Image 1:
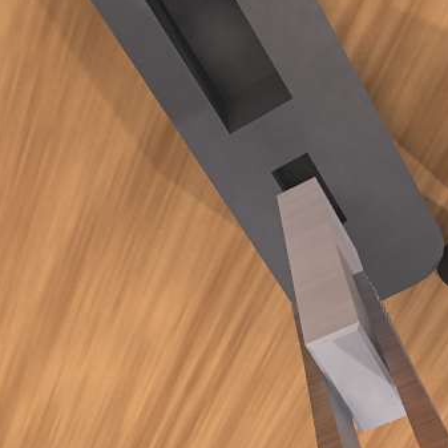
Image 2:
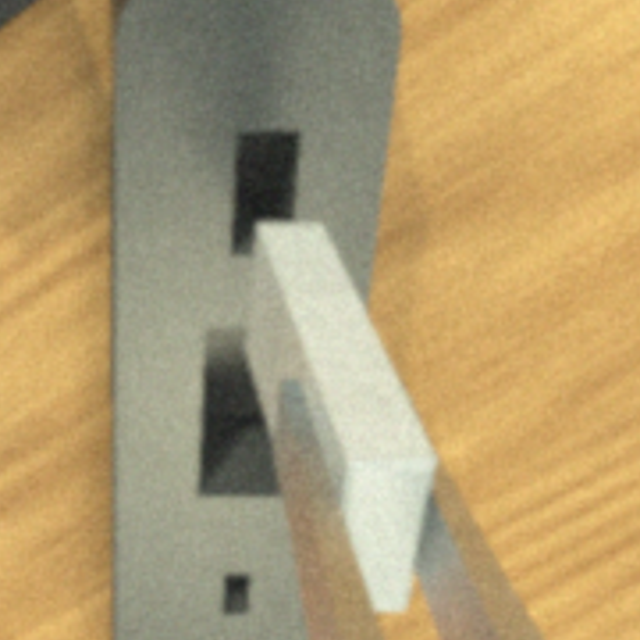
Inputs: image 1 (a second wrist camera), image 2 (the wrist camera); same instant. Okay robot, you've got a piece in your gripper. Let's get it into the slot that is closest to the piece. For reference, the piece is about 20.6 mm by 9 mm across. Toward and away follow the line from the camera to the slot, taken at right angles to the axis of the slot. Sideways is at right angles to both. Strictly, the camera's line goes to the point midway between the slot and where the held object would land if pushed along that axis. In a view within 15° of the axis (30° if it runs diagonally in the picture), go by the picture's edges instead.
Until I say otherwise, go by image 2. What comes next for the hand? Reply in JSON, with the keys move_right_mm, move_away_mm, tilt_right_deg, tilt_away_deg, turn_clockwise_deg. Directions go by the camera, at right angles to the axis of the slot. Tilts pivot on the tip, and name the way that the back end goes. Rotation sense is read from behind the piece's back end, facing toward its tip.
{"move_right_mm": 1.7, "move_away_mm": -3.9, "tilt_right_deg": -2, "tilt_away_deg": -1, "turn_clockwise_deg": -1}
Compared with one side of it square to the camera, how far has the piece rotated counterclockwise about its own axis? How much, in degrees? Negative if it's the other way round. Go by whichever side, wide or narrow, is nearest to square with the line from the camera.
-23
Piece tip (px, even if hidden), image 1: (316, 221)
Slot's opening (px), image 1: (309, 196)
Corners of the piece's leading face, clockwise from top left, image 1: (281, 195), (313, 179), (351, 247), (320, 261)
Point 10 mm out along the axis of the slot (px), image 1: (316, 215)
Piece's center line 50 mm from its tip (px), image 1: (359, 376)
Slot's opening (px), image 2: (264, 195)
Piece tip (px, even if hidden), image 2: (281, 285)
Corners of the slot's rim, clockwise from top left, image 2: (236, 131), (301, 130), (291, 254), (229, 255)
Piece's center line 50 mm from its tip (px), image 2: (376, 533)
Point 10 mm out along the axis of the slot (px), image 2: (274, 225)
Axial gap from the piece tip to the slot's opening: 20.1 mm
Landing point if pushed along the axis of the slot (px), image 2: (260, 219)
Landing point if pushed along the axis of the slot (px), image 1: (303, 182)
